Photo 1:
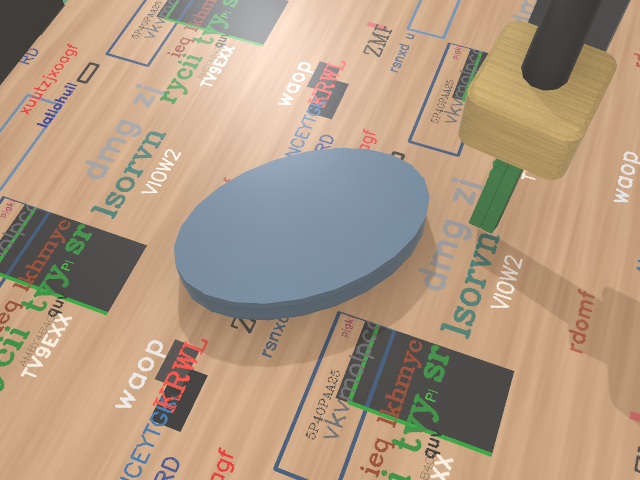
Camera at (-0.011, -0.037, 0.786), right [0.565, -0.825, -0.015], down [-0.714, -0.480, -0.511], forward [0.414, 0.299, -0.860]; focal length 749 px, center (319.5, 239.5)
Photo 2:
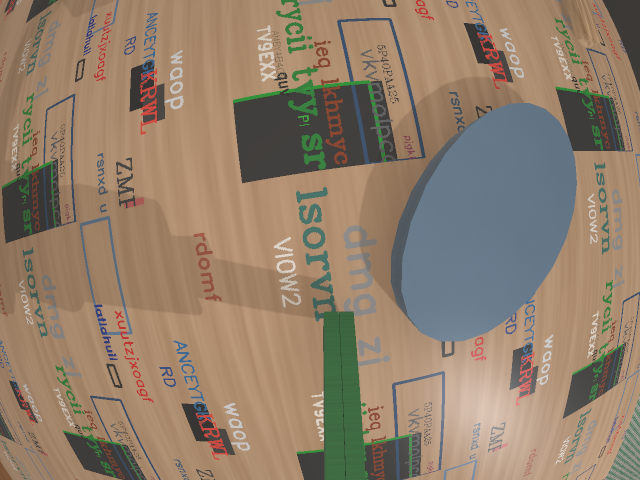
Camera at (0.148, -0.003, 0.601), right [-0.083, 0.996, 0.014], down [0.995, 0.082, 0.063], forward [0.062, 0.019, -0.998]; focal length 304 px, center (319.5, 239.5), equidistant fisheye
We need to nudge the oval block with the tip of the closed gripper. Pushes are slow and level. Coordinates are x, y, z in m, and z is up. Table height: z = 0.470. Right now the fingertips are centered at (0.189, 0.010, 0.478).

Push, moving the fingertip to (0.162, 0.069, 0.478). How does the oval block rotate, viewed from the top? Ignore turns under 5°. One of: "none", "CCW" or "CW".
CCW

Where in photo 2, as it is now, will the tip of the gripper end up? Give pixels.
(471, 268)

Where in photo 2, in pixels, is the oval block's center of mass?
(496, 215)

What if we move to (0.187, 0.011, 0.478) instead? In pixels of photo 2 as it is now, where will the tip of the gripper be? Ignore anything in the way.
(341, 316)
